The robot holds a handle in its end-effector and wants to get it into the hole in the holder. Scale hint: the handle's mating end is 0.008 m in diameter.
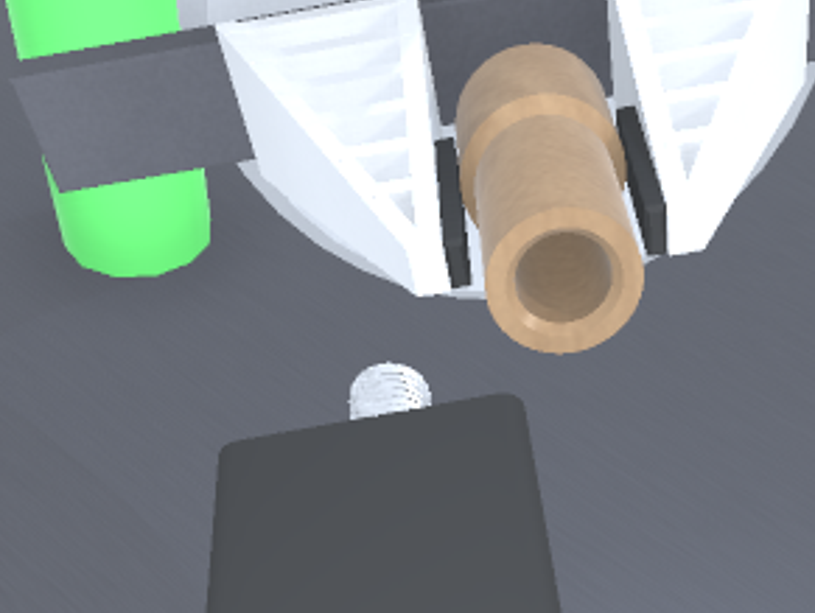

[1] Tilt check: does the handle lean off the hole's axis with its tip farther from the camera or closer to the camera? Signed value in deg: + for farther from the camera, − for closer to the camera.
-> -1
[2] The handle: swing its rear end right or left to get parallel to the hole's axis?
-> left
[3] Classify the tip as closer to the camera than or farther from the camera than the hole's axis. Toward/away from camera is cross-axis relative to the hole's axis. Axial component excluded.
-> farther
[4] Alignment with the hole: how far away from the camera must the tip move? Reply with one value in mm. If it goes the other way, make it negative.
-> -9
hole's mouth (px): (564, 283)
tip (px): (389, 395)
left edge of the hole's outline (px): (515, 288)
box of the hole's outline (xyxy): [515, 237, 613, 327]
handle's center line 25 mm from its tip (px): (400, 567)
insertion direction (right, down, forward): [-0.05, -0.68, 0.73]
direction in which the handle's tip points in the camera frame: [-0.09, -0.70, 0.71]
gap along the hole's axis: 2 mm
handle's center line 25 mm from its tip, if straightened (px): (387, 563)
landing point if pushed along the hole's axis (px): (389, 382)
